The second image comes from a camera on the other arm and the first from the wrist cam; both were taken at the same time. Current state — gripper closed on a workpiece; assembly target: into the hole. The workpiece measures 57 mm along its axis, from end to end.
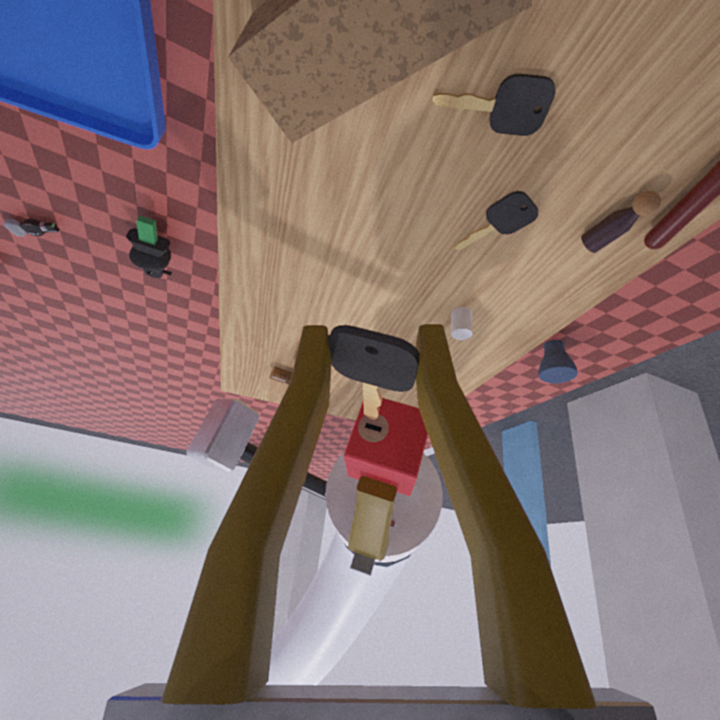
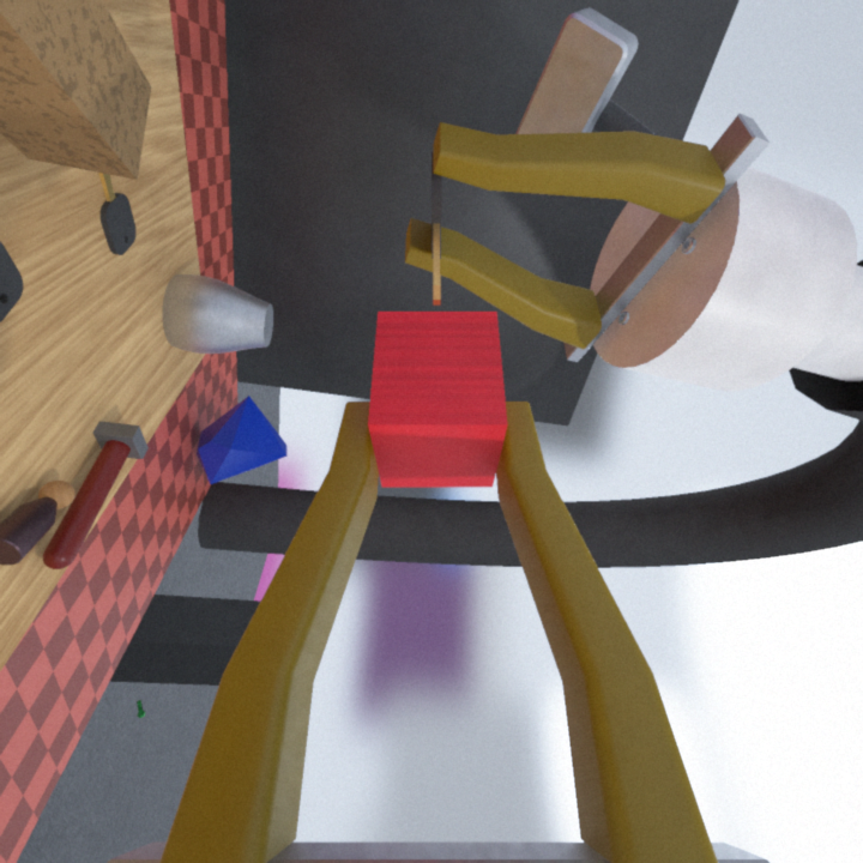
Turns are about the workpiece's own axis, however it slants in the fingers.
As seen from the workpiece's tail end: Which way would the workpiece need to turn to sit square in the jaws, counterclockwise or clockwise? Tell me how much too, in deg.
18° counterclockwise
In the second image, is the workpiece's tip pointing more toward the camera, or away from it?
Toward
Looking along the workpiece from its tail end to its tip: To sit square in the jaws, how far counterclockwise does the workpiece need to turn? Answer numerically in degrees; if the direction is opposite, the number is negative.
18
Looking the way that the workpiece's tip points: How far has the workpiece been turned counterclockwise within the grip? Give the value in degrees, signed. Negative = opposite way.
-18
